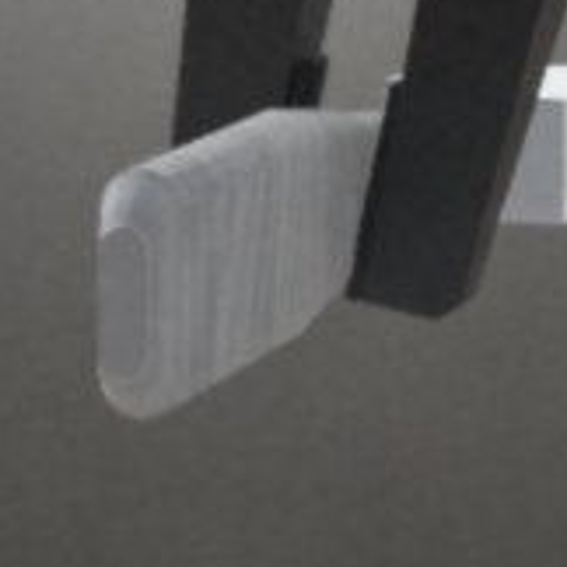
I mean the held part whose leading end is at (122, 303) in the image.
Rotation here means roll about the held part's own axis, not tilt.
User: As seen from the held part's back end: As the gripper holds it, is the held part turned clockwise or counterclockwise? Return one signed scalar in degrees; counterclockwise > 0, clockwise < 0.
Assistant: -11.5

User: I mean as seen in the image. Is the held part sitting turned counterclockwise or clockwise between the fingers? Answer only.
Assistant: counterclockwise

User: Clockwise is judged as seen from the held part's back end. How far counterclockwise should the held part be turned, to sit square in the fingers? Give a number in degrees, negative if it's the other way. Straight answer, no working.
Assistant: +11.5

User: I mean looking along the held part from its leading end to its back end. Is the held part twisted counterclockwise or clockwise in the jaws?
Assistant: counterclockwise
